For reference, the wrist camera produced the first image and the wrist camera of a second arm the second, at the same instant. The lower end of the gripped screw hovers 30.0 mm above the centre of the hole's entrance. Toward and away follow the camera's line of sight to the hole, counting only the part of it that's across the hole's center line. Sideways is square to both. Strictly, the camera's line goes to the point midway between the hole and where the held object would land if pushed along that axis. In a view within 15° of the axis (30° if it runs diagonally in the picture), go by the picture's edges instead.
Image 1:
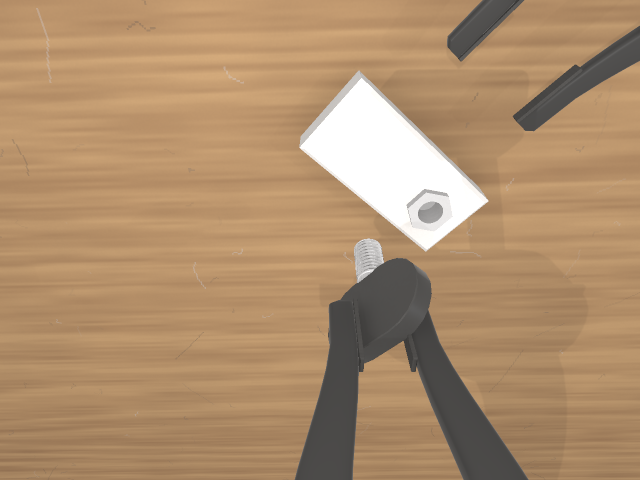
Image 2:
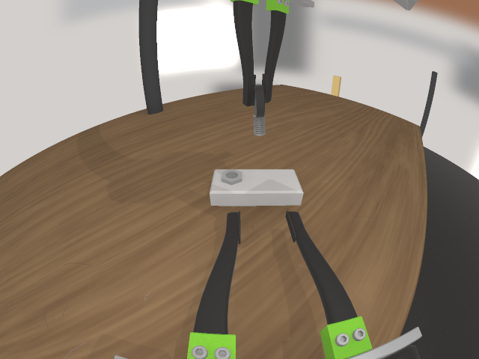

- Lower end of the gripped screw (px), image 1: (367, 248)
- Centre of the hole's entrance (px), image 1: (430, 212)
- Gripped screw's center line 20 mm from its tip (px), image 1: (373, 289)
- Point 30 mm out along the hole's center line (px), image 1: (449, 254)
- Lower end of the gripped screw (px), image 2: (259, 134)
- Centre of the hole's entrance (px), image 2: (231, 175)
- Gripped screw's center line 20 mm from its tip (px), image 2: (258, 110)
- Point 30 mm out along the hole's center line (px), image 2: (230, 142)
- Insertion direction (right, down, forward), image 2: [0.02, 0.81, 0.59]
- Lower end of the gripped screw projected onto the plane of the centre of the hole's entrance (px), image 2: (258, 164)
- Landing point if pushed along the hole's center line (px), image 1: (360, 207)
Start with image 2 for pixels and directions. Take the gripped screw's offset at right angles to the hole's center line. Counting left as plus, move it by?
23.2 mm
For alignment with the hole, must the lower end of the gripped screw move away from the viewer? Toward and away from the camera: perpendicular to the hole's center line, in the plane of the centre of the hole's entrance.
No
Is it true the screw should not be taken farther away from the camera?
Yes
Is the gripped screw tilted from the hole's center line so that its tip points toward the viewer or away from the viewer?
Toward
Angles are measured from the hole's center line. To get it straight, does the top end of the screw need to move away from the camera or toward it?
Toward
